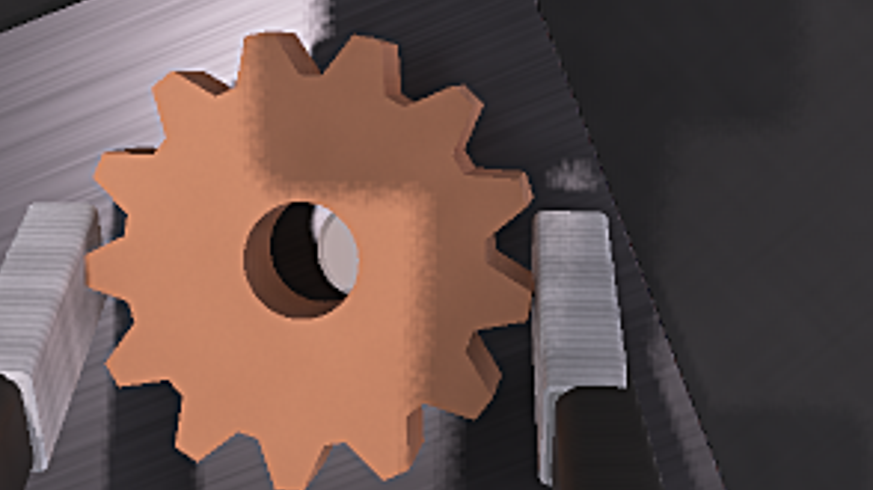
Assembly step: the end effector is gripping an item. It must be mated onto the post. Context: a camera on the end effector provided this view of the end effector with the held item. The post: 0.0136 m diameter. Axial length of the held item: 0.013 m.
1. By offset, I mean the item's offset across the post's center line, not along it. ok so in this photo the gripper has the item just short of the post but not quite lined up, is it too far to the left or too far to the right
too far to the left

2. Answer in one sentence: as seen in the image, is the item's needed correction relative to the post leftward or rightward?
Its needed correction is rightward.

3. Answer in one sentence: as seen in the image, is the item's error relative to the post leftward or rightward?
Its error is leftward.

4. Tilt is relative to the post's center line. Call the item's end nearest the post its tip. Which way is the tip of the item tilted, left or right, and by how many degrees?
Right, 6 degrees

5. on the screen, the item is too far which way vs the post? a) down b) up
b
